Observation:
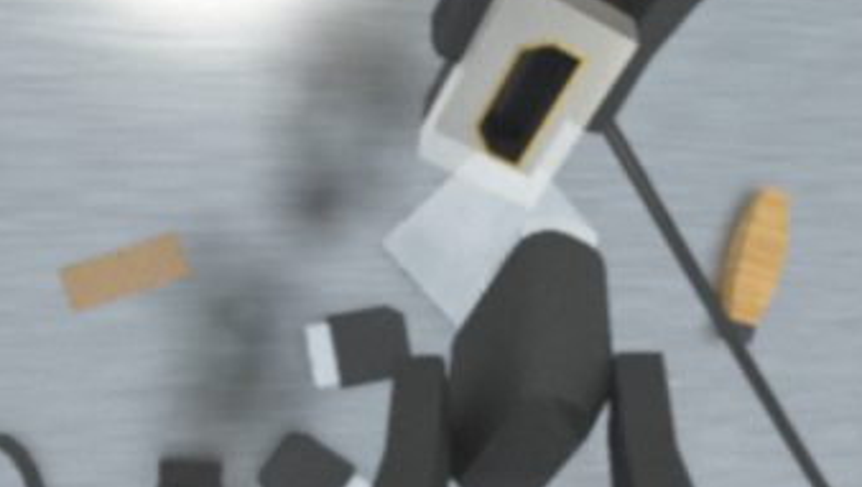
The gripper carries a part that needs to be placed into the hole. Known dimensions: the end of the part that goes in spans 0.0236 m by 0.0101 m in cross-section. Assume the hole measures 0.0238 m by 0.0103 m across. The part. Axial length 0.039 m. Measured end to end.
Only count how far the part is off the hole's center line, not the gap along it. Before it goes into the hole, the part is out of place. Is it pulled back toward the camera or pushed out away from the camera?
Pushed out
